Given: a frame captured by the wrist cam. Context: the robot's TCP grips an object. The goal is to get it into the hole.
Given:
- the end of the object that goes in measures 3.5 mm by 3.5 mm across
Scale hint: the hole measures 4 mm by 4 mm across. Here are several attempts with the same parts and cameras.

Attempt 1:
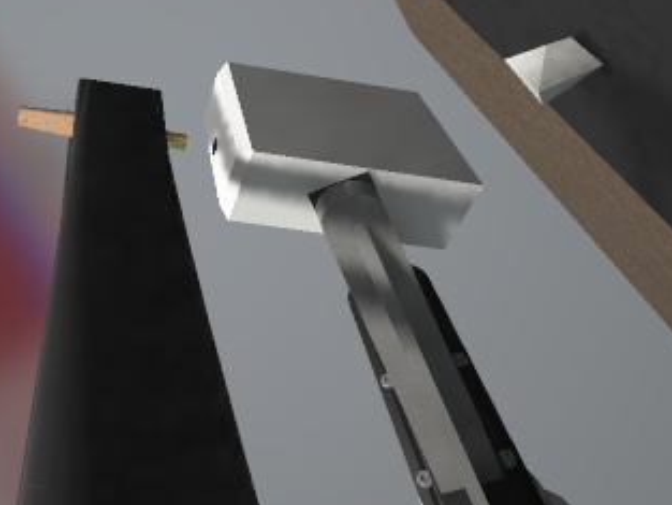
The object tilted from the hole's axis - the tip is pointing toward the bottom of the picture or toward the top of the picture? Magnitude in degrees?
down, 1°
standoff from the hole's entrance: 6.6 mm

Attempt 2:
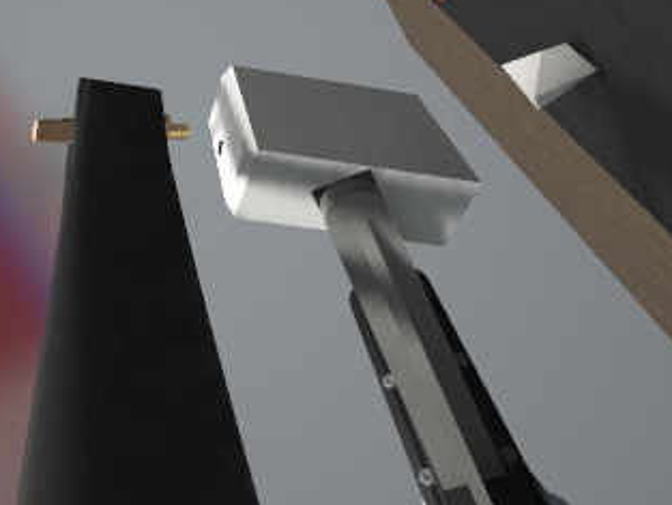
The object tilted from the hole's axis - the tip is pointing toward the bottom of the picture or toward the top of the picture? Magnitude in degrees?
up, 7°
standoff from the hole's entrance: 7.9 mm

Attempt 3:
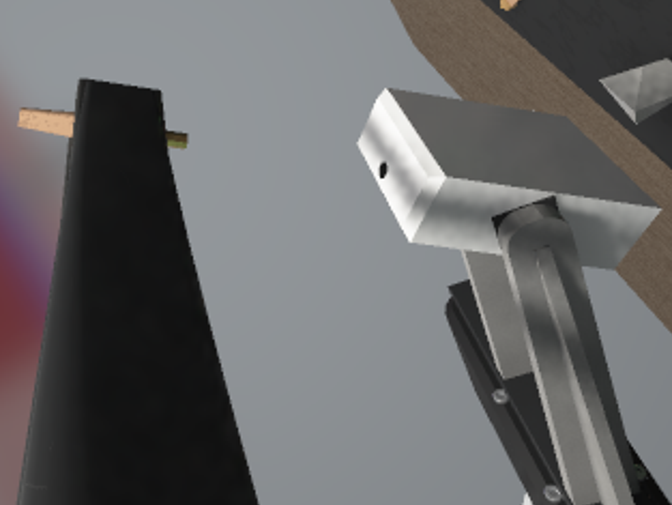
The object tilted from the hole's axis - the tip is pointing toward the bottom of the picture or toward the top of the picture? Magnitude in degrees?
0°
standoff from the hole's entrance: 47.7 mm

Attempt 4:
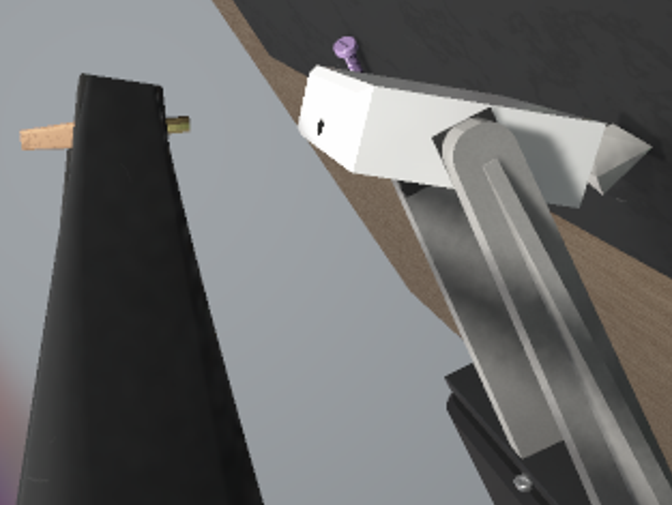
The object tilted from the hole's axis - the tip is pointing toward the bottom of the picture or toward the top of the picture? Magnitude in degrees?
up, 15°
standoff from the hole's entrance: 29.8 mm

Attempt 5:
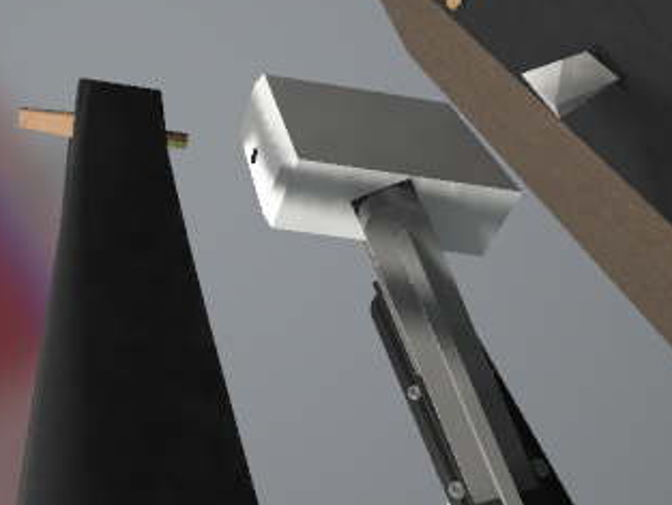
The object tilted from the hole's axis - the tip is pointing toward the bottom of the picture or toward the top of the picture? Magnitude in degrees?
0°
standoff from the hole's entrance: 16.6 mm
